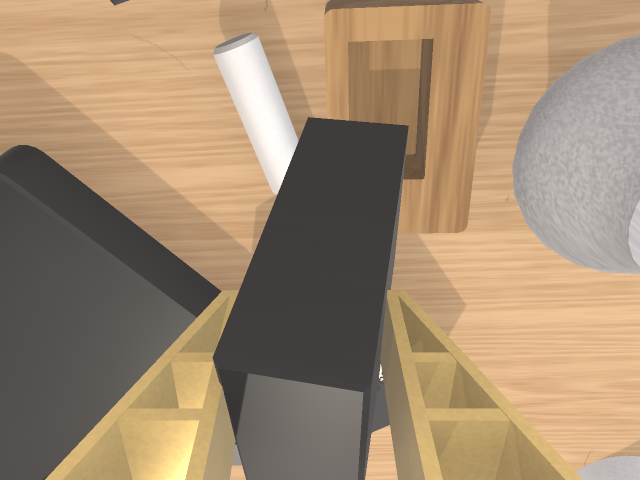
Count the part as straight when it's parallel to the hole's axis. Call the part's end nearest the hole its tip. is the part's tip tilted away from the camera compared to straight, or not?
no

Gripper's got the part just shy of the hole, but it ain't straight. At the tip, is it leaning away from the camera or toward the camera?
Toward

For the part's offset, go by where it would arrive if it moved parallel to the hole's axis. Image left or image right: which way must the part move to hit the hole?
Image right

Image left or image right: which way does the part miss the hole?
Image left

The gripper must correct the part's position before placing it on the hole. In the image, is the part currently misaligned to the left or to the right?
To the left

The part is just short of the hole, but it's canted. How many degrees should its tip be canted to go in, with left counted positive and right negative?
+13°

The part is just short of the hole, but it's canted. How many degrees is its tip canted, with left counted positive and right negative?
-13°

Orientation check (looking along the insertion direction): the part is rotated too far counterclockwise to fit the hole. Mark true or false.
False

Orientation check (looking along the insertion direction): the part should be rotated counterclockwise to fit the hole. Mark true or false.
True
